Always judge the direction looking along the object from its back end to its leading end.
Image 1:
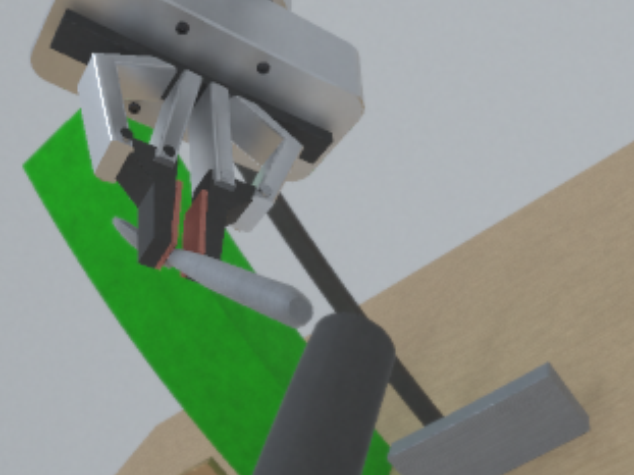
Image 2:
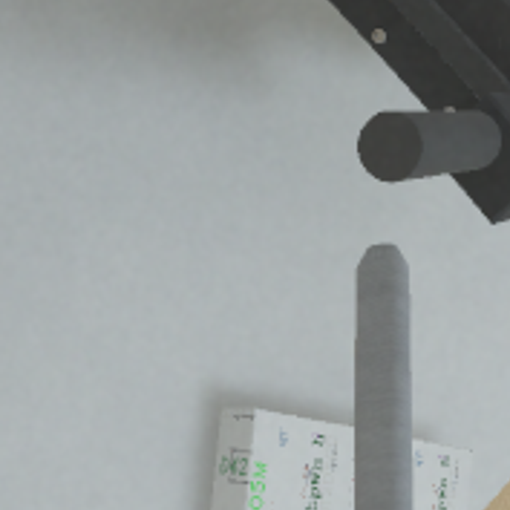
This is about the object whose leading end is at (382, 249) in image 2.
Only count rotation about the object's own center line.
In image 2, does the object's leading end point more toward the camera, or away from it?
Away
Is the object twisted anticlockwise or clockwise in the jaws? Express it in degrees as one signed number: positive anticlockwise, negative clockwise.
21
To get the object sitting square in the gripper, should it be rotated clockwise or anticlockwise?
Clockwise
